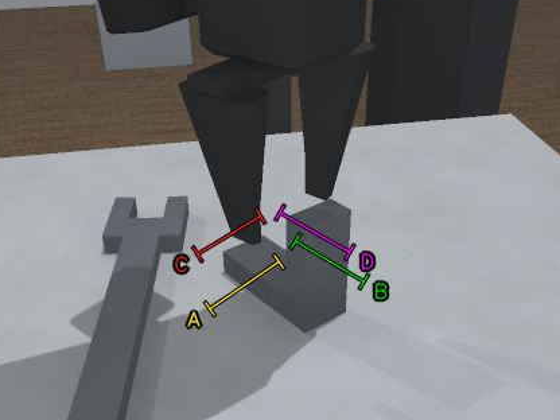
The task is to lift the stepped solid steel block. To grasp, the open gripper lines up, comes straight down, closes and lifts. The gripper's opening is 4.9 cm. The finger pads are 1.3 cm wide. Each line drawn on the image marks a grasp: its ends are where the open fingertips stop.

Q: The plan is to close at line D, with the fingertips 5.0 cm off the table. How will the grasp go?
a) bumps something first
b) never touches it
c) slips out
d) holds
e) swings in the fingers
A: d
